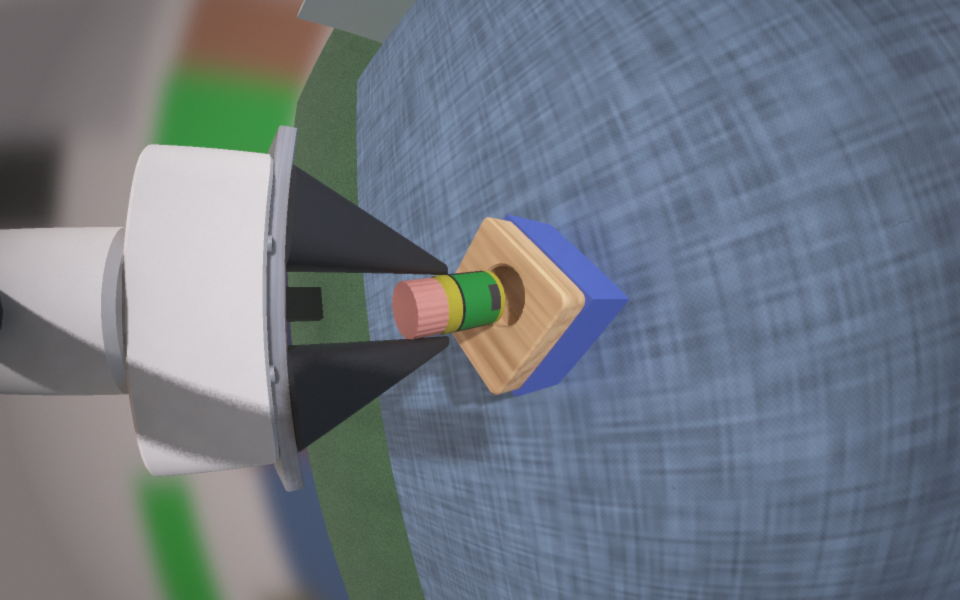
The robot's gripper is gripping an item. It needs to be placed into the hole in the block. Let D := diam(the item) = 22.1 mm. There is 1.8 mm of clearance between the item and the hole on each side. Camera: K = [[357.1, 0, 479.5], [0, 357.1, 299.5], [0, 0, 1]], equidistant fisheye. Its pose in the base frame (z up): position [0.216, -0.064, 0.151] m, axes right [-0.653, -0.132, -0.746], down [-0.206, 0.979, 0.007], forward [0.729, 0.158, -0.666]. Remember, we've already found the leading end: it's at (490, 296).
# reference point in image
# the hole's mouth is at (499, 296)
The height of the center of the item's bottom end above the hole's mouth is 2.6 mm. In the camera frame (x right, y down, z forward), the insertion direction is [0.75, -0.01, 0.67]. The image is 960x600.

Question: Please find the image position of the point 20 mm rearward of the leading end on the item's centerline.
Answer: (450, 303)
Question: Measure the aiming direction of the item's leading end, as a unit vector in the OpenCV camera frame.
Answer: [0.79, -0.13, 0.60]
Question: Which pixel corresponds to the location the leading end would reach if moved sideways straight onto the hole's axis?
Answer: (495, 296)
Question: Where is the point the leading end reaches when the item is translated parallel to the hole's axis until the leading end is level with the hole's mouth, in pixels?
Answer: (495, 296)
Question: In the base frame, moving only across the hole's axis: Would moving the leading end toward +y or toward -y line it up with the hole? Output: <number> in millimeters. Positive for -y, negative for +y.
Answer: 0.5
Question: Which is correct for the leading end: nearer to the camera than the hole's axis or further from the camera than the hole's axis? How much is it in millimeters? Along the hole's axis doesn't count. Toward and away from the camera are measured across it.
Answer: further, 2.6 mm
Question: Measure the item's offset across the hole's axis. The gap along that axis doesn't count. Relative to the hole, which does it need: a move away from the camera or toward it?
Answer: toward
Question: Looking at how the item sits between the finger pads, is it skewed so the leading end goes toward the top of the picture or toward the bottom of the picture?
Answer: up
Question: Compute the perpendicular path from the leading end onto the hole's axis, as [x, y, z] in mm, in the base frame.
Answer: [-2.6, -0.5, 0.0]
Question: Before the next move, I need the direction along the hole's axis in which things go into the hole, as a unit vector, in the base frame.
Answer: [0.00, 0.00, -1.00]
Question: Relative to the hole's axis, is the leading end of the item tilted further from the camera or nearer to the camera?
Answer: nearer
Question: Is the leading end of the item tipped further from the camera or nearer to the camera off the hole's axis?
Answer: nearer
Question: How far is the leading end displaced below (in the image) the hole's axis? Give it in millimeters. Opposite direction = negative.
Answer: 0.0
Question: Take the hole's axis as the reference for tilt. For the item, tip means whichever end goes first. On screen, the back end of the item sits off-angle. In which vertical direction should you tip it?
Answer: Up
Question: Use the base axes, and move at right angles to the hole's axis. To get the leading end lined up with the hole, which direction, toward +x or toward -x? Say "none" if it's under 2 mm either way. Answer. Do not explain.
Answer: -x
